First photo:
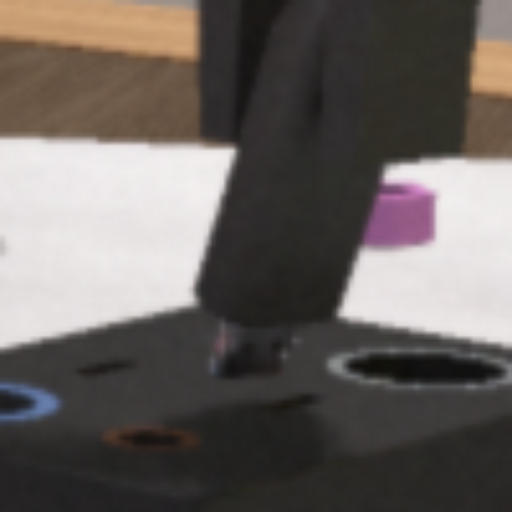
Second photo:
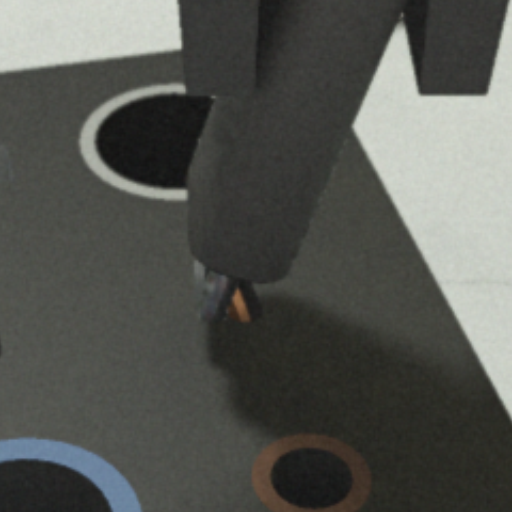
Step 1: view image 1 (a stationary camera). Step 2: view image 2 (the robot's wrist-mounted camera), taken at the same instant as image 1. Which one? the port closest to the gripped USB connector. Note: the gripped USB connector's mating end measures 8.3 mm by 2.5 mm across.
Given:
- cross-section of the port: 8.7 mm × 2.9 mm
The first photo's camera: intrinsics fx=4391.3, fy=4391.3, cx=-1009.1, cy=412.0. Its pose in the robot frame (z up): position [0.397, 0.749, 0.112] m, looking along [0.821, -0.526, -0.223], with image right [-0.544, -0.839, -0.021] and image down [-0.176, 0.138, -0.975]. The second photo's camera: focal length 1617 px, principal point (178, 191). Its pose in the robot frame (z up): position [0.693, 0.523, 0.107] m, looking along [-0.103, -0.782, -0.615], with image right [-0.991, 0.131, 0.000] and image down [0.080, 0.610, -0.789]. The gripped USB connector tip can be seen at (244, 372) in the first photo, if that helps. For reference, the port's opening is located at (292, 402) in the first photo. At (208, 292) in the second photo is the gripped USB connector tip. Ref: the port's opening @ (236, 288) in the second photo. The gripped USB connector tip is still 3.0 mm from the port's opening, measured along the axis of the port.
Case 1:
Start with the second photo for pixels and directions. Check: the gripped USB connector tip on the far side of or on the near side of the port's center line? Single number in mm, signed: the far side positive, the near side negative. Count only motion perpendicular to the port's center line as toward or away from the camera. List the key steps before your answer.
The second photo: lower end at (208, 292), port at (236, 288)
The first photo: lower end at (244, 372), port at (292, 402)
Let g be the gap along the axis, d the offset away from the second photo's camera, and s the offset to the right in the second photo
s ≈ -2.3 mm
In the second photo it looks -0.4 mm out along the axis: 0.75 g + 0.66 d + 0.01 s = -0.4
In the first photo it looks -4.5 mm across the axis (right is positive): 0.77 d + 0.64 s = -4.5
Solving: g = 3.0 mm, d = -3.9 mm
Answer: -3.9
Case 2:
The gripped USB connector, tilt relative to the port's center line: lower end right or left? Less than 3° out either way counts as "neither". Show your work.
Lower end at (208, 292)
20 mm back along its center line: (289, 90)
If it were straight, that would be at (211, 88)
The difference has a component of 77.8 px right
At about 13.52 px/mm, that's 77.8 / 13.52 = 5.8 mm
Its back end leans asin(5.8 / 20) = 17° that way, so its lower end points left
Answer: Left
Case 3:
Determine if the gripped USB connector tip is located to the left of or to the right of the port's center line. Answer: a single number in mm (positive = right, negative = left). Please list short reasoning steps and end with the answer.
Lower end at (208, 292), port at (236, 288)
Gap along the axis ≈ 3.0 mm
Pushed straight in, it lands at (208, 319)
Its miss has a component of 27.1 px left
Scale that way ≈ 12.0 px/mm
Offset = 27.1 / 12.0 = 2.3 mm
Answer: -2.3
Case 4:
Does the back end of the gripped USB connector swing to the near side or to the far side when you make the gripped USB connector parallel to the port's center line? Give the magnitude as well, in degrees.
Near side, 4°
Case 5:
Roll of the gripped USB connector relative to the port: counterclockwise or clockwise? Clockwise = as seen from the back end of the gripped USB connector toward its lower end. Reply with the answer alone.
Clockwise
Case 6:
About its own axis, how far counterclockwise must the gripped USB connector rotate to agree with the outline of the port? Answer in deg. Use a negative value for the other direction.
13
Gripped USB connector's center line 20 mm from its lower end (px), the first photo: (303, 183)
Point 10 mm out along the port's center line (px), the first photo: (296, 300)
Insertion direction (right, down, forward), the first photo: [0.02, 0.97, 0.22]
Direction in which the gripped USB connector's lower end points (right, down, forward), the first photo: [-0.15, 0.88, 0.45]
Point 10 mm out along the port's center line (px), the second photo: (238, 194)
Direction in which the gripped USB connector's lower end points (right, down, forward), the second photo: [-0.29, 0.78, 0.55]
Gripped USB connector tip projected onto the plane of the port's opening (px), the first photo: (242, 402)
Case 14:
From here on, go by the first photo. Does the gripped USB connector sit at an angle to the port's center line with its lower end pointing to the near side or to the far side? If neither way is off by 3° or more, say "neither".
Far side
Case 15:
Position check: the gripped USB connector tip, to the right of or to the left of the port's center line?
Left
